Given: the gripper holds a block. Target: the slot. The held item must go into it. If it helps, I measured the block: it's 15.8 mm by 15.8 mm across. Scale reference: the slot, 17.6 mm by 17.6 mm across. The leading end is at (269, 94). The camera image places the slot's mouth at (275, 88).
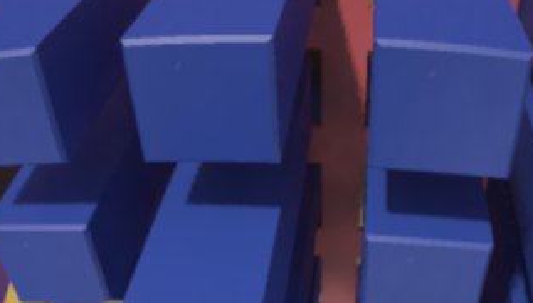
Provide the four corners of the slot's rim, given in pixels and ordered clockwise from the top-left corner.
(225, 47), (321, 48), (322, 129), (233, 126)
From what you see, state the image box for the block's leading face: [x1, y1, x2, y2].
[227, 59, 309, 128]
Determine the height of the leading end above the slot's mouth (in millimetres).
2.1
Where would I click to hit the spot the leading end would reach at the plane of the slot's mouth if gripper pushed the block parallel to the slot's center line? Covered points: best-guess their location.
(270, 89)
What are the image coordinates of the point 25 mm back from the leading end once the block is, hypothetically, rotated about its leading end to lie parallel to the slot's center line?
(247, 169)
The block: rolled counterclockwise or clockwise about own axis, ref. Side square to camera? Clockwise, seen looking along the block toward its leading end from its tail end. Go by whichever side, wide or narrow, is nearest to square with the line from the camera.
counterclockwise
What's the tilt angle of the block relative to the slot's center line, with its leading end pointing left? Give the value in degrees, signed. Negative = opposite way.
0
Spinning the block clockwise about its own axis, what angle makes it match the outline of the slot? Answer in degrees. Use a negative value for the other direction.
0
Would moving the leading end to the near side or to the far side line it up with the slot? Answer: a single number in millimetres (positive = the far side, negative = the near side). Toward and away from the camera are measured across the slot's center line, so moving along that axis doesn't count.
-0.3
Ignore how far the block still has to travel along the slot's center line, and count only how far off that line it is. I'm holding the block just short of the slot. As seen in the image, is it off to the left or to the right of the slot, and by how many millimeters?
To the left, 0.8 mm
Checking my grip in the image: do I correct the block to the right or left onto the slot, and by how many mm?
Right, 0.8 mm
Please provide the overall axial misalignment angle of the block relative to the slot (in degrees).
0
